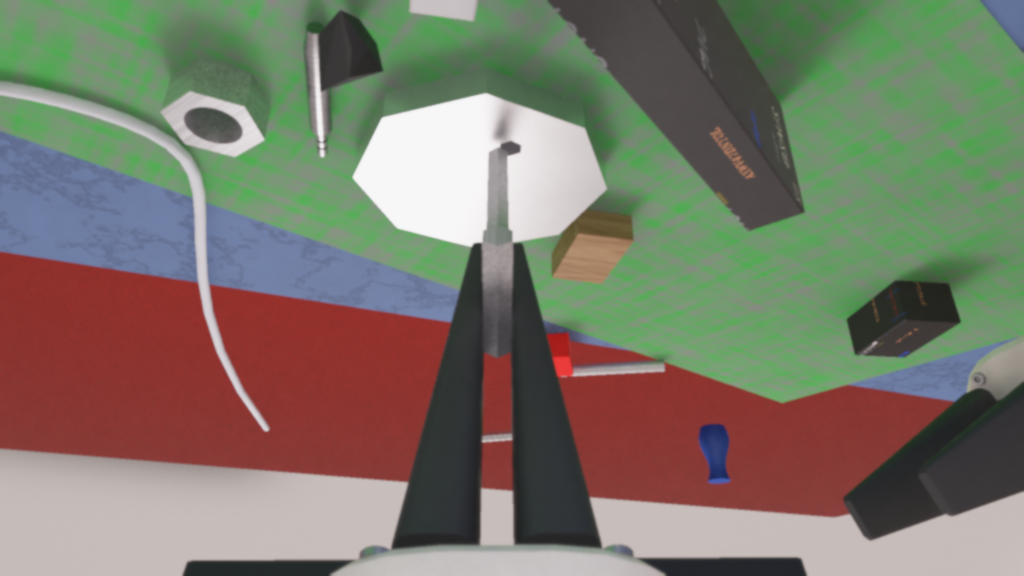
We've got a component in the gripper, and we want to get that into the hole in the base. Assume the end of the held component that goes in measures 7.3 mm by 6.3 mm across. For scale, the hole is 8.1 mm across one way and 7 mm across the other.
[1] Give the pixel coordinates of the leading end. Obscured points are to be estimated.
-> (497,156)
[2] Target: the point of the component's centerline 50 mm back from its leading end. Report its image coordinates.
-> (497,251)
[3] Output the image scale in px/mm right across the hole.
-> 3.1
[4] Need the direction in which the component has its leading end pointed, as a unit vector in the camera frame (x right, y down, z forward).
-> [-0.01, -0.65, 0.76]
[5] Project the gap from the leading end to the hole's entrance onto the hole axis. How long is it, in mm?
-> 3.2 mm
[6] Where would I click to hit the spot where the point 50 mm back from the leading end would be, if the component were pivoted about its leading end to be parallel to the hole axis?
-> (495,295)
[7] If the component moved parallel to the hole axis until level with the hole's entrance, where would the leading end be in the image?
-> (497,148)
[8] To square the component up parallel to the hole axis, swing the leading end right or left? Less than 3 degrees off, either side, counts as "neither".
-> neither
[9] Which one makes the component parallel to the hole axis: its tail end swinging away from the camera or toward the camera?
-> Away
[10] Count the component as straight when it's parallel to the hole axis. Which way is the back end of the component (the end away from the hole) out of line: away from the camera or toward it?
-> Toward it
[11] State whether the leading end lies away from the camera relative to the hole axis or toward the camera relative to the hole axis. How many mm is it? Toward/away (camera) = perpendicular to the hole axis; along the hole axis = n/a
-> Toward, 0.1 mm
